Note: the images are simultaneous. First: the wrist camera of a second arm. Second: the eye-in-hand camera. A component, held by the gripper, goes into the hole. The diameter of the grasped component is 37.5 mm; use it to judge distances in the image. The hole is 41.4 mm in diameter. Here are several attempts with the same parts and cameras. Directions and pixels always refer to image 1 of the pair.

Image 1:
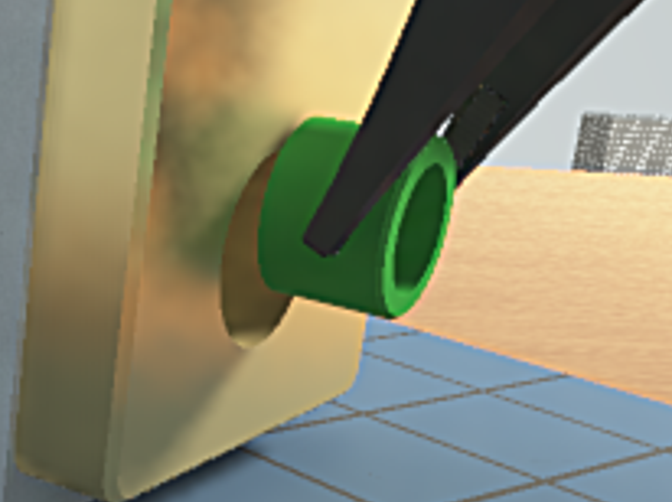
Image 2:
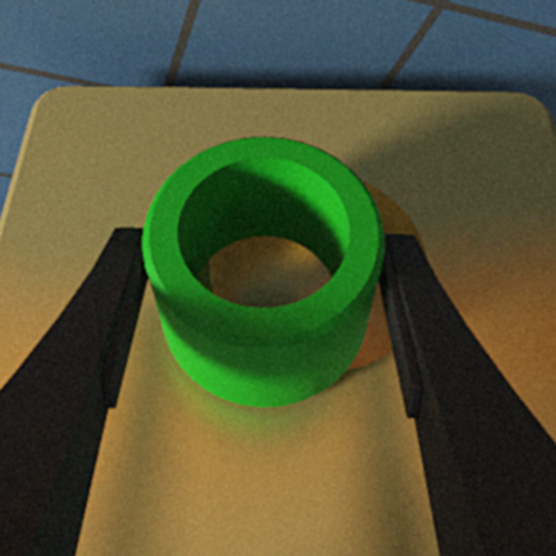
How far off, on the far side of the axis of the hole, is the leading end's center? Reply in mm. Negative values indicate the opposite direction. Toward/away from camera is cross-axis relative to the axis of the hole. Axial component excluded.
8.4
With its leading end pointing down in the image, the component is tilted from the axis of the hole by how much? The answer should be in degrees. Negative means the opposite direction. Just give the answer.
-2
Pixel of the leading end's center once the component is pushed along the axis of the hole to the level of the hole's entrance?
(295, 204)
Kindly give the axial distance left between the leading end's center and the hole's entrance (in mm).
0.9 mm

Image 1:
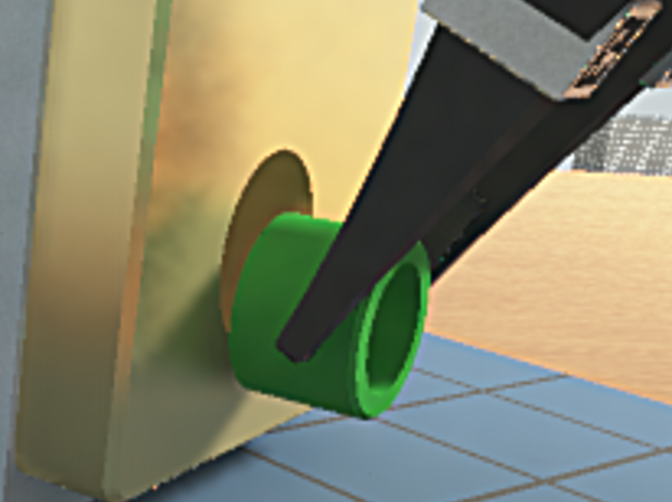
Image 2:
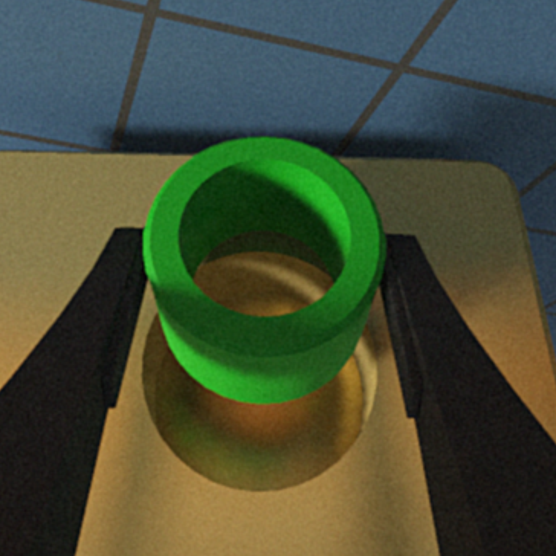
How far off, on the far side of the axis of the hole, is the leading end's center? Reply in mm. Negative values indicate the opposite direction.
1.8
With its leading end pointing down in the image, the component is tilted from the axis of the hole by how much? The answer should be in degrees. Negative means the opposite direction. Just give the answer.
0
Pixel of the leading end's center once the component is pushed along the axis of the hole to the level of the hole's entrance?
(260, 300)
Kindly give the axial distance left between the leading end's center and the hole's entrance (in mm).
2.8 mm

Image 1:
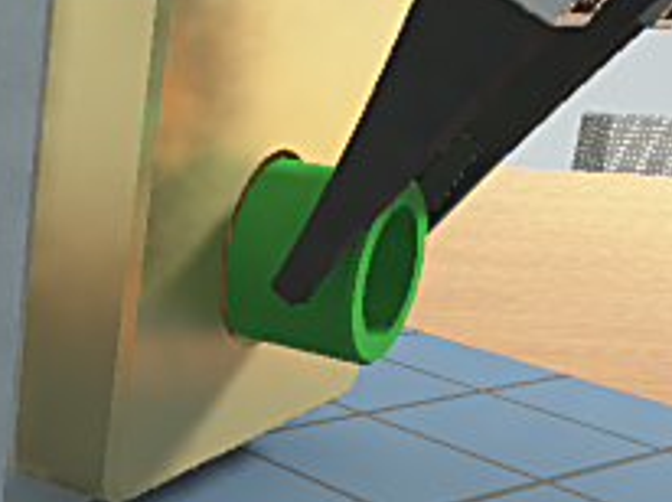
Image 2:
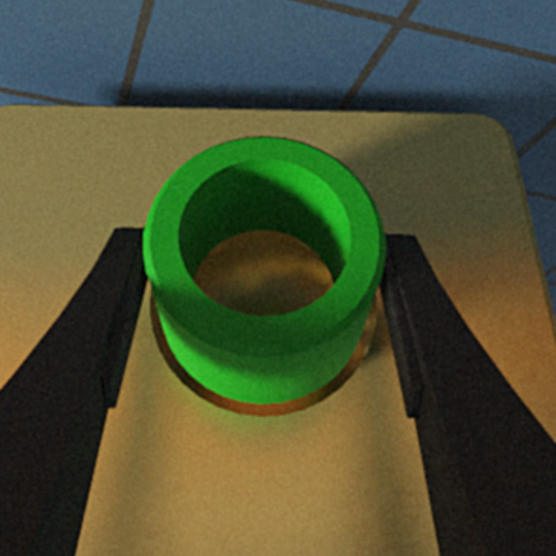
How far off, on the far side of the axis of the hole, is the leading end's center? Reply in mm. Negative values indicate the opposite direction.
0.0
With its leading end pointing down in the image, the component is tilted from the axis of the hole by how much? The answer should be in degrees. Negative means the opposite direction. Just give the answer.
0
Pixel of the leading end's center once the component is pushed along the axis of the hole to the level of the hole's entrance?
(268, 249)
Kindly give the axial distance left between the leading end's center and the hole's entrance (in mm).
0.2 mm

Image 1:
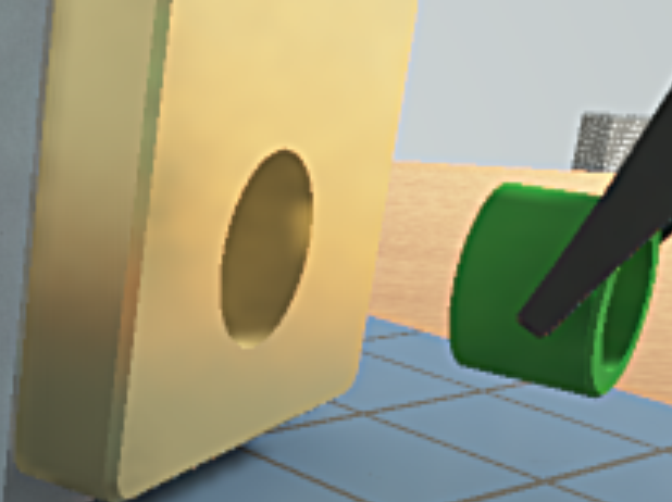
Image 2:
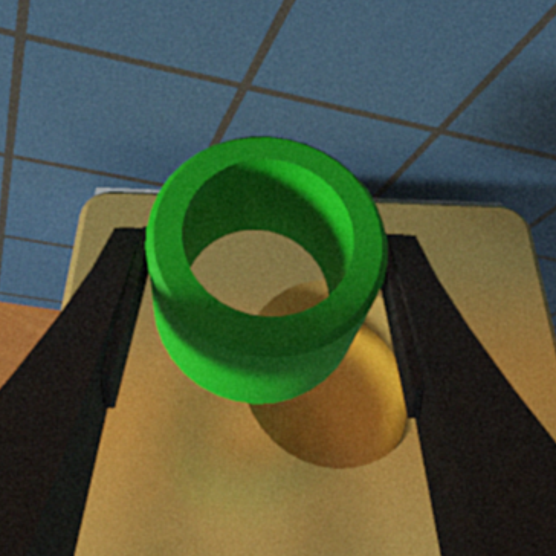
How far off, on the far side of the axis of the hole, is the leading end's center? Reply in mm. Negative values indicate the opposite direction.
17.9
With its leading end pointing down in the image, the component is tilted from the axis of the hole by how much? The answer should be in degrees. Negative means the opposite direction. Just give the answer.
-1
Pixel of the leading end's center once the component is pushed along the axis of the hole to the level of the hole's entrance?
(305, 242)
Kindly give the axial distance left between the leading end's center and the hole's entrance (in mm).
38.3 mm
